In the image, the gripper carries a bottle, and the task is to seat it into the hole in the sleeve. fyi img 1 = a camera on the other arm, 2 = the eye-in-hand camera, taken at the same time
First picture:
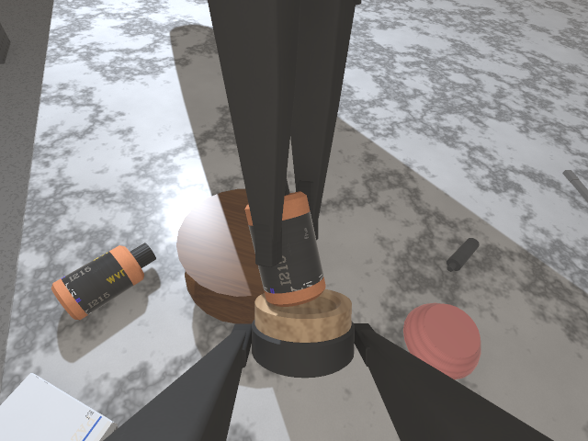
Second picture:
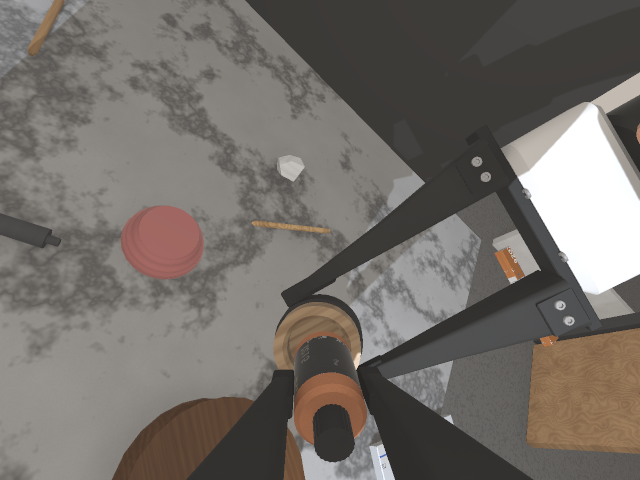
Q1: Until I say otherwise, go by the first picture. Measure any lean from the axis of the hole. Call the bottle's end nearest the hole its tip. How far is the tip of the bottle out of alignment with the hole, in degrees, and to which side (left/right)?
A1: 12.7 degrees, right
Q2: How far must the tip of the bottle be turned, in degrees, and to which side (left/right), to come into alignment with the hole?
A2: 12.7 degrees, left
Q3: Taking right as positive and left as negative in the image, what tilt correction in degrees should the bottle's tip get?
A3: -12.7°
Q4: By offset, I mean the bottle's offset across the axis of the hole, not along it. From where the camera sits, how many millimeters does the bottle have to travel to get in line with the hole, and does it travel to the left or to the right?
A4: 2.9 mm, to the right
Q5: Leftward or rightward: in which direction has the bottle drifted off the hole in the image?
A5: Leftward
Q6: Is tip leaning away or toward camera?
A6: away
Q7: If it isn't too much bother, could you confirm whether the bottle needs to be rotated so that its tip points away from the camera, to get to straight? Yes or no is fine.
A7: No
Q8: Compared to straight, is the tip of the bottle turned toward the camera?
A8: No
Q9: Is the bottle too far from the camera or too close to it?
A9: Too close to the camera, by 1.9 mm.
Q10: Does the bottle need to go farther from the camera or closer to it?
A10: Farther from the camera, by 1.9 mm.
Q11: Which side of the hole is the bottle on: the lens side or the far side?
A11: the lens side
